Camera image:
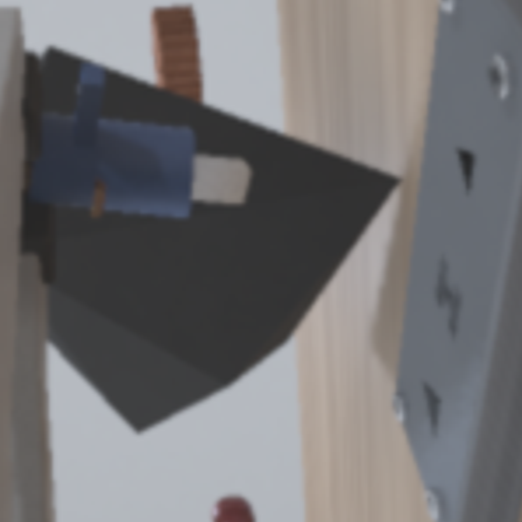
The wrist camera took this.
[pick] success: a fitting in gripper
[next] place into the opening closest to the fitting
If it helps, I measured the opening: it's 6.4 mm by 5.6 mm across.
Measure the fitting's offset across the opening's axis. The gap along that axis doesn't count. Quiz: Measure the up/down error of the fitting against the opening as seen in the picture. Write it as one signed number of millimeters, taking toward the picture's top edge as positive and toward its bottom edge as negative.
+1.1 mm
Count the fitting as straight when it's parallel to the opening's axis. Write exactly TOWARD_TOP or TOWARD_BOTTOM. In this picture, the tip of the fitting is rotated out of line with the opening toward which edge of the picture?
TOWARD_BOTTOM
